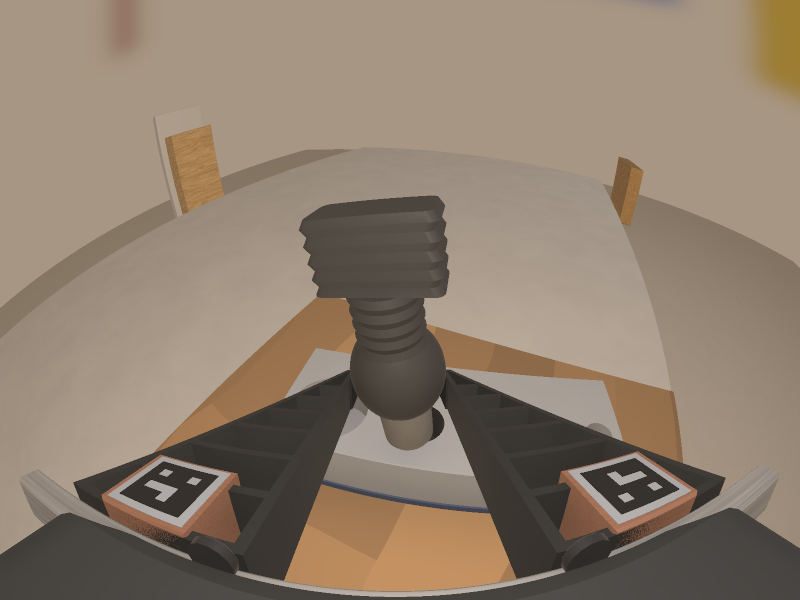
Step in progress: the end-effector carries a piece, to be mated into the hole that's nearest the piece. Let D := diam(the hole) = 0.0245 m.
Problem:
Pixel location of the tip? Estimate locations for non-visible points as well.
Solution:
x=409, y=431

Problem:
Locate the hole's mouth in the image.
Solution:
x=419, y=422

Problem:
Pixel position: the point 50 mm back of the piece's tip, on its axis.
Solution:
x=394, y=347

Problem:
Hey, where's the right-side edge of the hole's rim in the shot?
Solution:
x=444, y=423

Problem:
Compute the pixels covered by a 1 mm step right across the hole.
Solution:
2.0

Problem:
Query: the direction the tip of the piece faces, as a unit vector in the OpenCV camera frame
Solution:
[0.12, 0.85, 0.51]

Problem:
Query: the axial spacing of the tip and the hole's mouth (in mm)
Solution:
9.7 mm

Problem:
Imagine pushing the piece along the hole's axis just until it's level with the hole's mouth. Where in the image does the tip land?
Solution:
x=408, y=442

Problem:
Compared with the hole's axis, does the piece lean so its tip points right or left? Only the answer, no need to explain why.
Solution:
right

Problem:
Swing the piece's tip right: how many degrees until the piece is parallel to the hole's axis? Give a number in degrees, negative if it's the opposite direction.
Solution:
-7

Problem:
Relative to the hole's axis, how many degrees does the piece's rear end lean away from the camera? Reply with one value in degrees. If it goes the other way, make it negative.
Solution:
-1

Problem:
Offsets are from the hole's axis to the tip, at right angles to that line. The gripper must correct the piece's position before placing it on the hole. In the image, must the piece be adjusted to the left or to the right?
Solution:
To the right

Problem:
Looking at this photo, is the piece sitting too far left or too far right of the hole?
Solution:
It's sitting too far left.

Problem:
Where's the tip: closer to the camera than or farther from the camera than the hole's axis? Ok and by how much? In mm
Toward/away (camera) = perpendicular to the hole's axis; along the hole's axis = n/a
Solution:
closer, 12.7 mm

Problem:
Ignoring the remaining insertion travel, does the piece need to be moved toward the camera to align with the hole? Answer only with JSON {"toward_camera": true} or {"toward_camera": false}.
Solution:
{"toward_camera": false}
